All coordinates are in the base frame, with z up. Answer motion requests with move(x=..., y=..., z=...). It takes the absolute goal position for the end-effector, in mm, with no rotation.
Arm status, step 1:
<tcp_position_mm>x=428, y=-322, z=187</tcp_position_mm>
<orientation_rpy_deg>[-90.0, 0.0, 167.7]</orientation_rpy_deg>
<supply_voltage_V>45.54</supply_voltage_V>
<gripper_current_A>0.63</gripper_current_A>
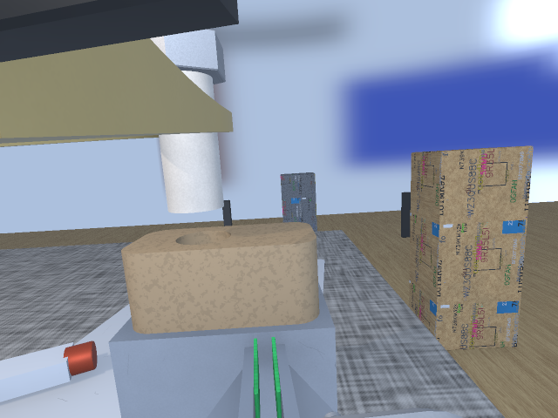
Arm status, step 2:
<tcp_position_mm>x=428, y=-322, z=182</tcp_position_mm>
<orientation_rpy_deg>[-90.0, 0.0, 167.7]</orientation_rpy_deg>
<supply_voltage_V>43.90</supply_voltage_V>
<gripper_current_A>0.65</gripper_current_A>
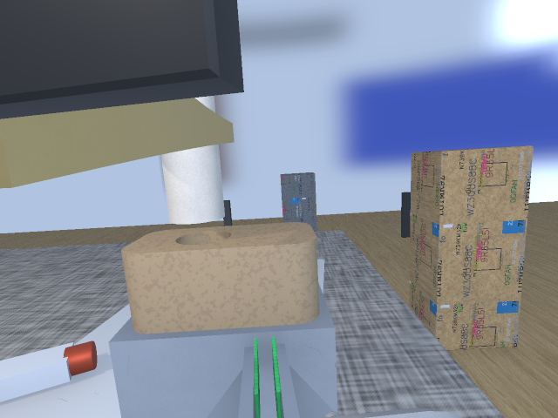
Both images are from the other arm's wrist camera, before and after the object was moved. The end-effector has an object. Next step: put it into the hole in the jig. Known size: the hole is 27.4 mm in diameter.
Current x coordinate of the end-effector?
428

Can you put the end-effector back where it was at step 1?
move(x=428, y=-322, z=187)

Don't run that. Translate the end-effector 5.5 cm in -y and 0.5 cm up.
move(x=428, y=-377, z=187)
